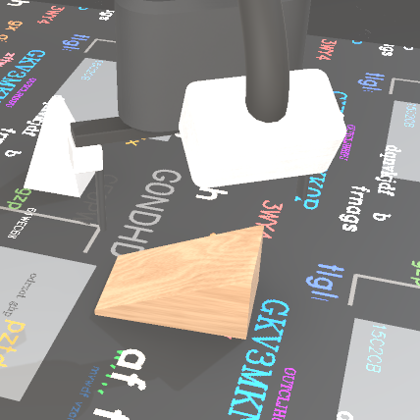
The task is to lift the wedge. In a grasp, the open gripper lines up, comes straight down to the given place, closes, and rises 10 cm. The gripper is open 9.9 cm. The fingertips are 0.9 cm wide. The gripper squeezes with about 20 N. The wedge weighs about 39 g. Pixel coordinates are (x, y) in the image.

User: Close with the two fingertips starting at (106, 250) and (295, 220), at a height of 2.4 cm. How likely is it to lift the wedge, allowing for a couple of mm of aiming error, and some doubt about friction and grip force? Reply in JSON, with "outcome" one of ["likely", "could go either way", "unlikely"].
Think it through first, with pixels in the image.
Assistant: Way in: clear.
The fingers overlap it by 0.2 cm from their tips.
They meet a corner or a slope.
That's too steep for friction to hold.
Answer: {"outcome": "unlikely"}
